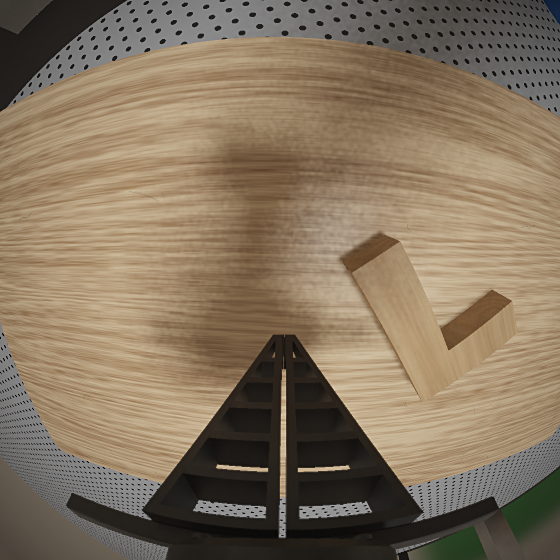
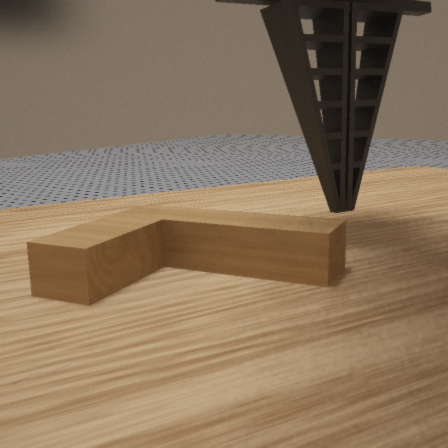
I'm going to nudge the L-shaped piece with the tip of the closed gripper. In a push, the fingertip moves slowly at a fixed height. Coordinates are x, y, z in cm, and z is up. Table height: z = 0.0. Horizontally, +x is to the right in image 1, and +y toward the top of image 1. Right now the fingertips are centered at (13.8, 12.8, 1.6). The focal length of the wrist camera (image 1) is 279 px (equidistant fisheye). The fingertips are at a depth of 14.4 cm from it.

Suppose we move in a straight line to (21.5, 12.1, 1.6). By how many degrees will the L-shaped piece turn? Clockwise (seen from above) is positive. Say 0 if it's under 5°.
0
